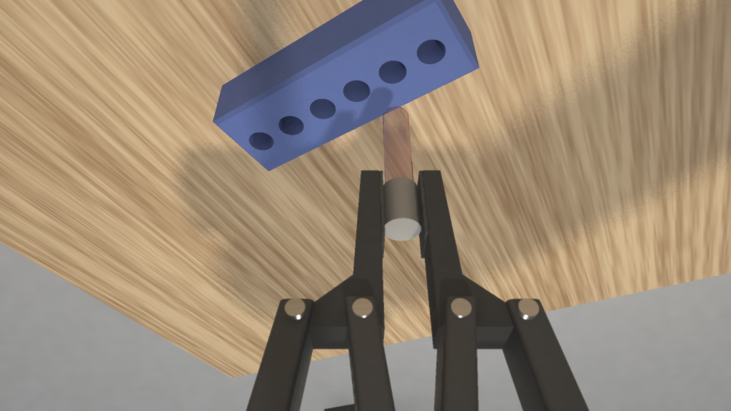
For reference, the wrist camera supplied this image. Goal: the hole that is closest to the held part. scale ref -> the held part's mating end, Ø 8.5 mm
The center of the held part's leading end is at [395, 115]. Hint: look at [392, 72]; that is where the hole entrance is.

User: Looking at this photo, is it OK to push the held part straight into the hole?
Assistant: Yes. It's lined up and straight, so guide it straight in.
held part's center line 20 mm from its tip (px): [398, 158]
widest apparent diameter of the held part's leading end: 23 px
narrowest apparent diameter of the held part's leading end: 18 px
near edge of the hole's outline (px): [391, 60]
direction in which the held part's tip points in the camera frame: [0.01, -0.77, 0.64]
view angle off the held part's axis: 41 degrees
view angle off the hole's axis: 36 degrees
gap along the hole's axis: 23.2 mm
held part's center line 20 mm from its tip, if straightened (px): [398, 158]
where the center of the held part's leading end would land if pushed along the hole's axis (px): [392, 72]
